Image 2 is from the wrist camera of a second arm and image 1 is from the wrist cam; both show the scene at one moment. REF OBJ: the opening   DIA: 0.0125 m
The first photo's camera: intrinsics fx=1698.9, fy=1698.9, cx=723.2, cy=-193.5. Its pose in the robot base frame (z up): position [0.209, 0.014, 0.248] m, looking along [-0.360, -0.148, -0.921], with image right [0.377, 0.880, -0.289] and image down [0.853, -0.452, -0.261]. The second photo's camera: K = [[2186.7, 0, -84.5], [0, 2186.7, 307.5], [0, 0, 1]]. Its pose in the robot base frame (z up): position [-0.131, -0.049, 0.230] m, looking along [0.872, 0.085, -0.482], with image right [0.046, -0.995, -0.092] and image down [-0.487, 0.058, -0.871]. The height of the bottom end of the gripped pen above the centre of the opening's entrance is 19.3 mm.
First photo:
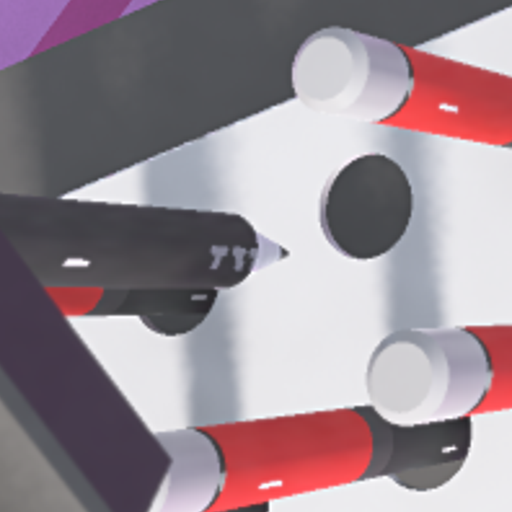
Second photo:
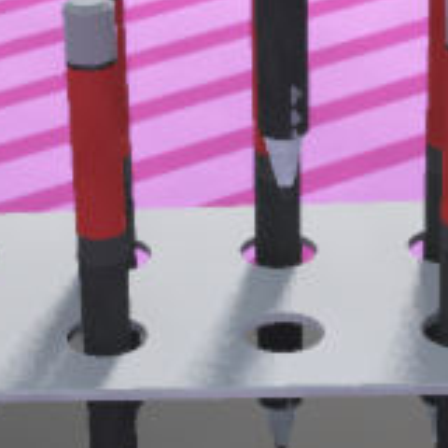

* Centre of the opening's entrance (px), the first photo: (365, 205)
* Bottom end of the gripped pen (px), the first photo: (286, 253)
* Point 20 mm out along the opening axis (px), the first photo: (276, 197)
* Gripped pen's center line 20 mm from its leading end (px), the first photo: (179, 248)
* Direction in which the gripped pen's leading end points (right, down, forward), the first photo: [0.28, 0.27, 0.92]
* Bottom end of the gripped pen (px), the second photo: (285, 201)
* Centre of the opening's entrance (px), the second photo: (283, 332)
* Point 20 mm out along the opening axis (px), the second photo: (281, 215)
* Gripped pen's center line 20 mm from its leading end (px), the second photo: (282, 78)
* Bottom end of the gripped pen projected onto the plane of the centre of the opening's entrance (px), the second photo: (286, 312)
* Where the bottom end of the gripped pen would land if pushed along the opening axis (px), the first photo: (372, 256)
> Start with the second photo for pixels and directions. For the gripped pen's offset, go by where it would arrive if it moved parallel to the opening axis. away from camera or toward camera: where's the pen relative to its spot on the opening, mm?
away from camera, 6.0 mm
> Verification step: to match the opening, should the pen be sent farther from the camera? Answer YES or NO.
NO
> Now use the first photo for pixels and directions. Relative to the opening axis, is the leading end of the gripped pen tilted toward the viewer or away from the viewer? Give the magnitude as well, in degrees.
0°
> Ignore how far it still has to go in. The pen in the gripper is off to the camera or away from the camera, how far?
To the camera, 1.7 mm.
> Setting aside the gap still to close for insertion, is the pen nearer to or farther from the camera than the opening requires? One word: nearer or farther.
nearer
